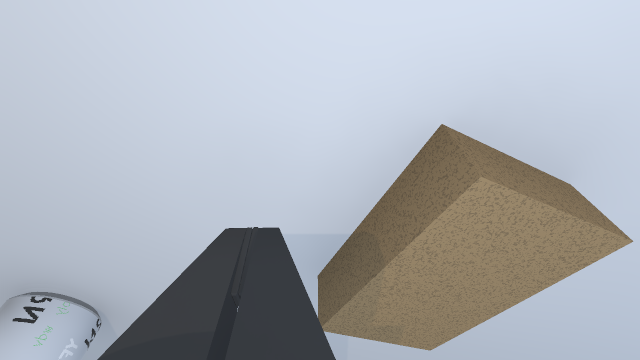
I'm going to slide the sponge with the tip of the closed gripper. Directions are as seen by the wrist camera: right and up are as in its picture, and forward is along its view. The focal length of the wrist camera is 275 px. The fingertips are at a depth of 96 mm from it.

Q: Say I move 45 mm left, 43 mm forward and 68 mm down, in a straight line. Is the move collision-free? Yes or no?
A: Yes

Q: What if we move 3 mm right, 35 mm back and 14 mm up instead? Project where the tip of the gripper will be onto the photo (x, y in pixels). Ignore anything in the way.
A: [229, 203]

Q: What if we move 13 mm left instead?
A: [217, 233]
